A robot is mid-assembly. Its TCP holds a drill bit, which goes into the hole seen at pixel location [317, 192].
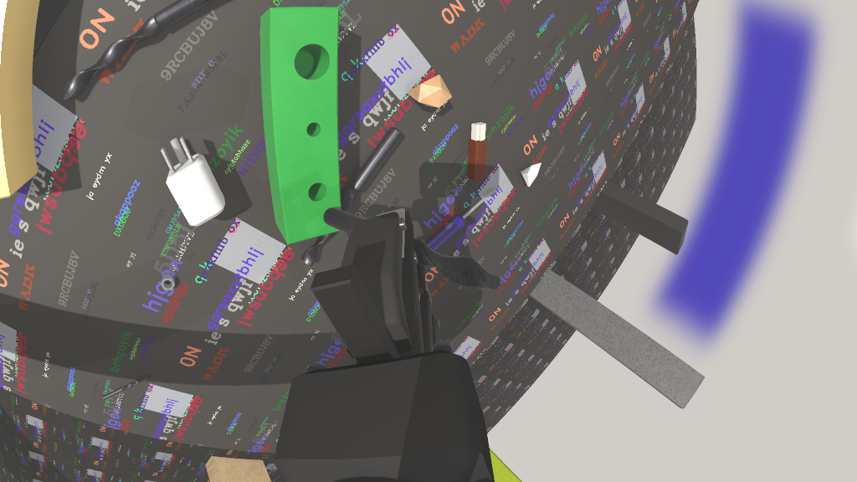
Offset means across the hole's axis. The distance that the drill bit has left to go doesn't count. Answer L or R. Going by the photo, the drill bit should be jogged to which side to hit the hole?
L
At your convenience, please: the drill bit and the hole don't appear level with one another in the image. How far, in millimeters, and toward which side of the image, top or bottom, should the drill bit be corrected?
Toward the top, 15.8 mm
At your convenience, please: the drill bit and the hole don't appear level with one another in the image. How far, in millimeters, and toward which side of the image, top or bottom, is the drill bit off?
Toward the bottom, 15.8 mm
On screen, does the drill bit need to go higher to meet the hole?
Yes
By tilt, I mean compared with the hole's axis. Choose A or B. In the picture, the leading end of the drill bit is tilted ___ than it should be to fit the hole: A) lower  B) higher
A
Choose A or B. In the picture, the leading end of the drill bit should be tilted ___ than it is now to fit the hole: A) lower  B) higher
B
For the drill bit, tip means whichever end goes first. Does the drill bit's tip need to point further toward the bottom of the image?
No
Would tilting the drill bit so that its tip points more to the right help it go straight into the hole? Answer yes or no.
yes
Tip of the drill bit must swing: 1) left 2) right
2
